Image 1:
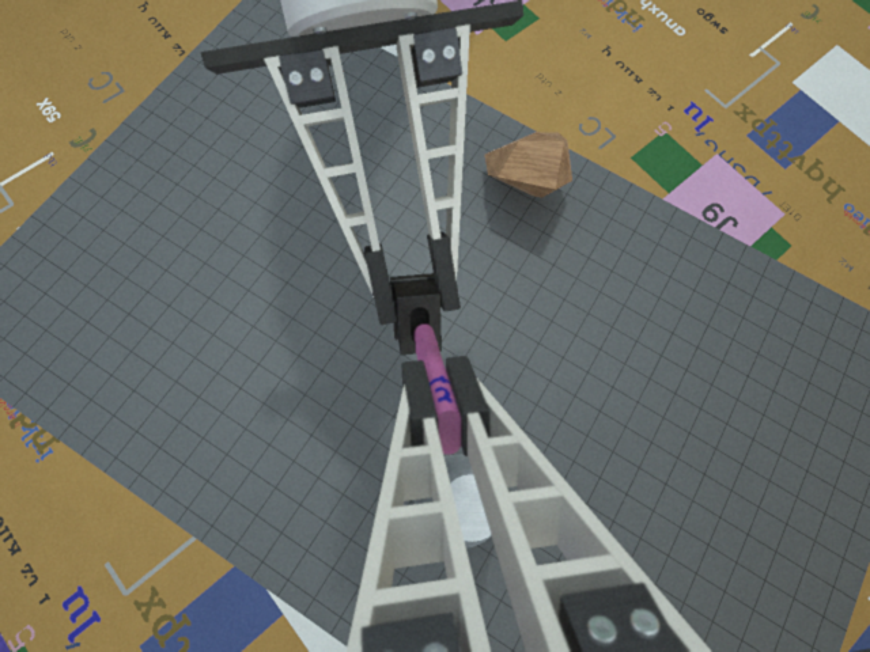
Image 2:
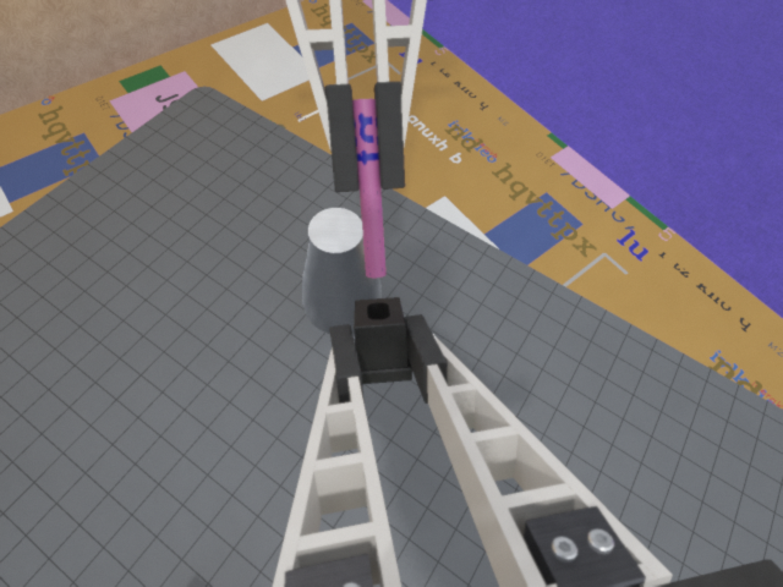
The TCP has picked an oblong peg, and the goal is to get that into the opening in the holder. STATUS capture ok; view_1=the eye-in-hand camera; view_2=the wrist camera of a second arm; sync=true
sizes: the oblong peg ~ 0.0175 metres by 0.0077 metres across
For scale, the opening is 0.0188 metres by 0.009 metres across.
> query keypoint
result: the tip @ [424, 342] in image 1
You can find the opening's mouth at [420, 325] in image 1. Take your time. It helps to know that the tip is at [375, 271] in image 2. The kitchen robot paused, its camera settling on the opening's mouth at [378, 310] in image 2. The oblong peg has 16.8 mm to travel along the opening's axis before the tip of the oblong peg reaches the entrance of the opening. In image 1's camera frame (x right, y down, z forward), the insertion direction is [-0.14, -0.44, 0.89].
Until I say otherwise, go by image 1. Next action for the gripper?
It's lined up and straight, so guide it straight in.
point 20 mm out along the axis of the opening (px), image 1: [425, 346]
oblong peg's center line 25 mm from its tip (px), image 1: [432, 373]
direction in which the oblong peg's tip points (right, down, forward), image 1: [-0.14, -0.44, 0.89]
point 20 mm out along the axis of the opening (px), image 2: [375, 263]
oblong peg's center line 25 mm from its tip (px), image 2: [371, 206]
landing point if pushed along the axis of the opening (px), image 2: [378, 310]
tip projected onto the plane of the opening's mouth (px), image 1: [420, 325]
